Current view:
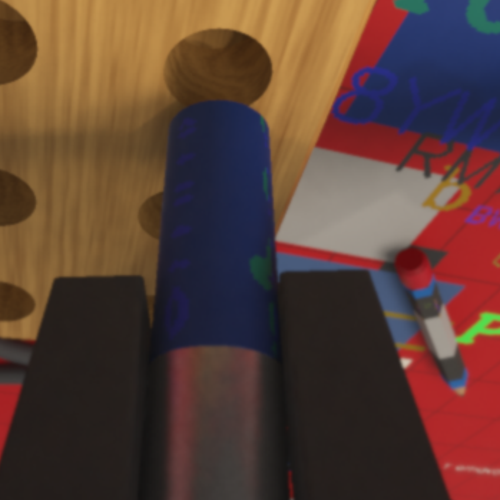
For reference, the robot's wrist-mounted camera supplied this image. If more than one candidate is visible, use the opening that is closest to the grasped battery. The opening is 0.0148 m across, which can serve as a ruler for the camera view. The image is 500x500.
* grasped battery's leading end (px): x=218, y=131
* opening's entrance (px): x=218, y=73
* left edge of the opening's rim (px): x=163, y=76
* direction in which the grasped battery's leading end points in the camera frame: [0.02, -0.73, 0.68]
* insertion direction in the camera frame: [-0.02, -0.65, 0.76]
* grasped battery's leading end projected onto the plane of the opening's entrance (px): x=218, y=122
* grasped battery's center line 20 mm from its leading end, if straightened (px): x=224, y=250
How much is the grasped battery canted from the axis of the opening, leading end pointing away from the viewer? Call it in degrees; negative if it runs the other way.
-6.7
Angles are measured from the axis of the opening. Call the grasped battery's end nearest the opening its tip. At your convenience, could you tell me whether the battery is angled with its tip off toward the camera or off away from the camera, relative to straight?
Toward
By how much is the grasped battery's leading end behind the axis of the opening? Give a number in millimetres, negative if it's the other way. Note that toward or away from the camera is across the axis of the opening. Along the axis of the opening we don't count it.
9.0
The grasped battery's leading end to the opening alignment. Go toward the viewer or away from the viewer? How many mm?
9.0 mm toward
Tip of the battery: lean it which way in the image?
Left
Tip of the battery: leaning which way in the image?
Right
